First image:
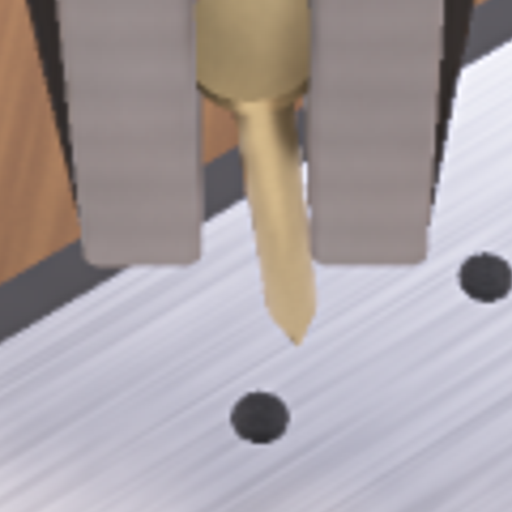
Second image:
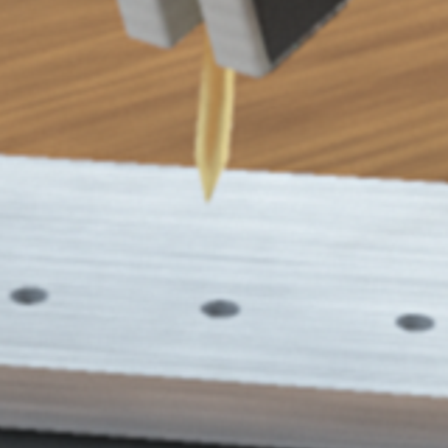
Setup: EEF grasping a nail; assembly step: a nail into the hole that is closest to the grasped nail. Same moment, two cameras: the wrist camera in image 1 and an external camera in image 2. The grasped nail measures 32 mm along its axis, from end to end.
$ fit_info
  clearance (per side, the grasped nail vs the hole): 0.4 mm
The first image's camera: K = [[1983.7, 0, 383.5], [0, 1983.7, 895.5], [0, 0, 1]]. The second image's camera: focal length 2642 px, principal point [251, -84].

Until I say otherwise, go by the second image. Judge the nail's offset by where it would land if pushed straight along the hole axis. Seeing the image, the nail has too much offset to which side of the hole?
The left
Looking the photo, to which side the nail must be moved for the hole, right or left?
Right
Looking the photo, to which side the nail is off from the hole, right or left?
Left
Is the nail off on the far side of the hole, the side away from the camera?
Yes
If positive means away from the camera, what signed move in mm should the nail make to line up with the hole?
-3 mm
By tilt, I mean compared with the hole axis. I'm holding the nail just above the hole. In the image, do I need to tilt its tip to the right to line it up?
Yes
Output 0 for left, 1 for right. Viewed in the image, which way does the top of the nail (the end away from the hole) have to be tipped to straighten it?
0
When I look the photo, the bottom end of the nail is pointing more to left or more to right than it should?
left
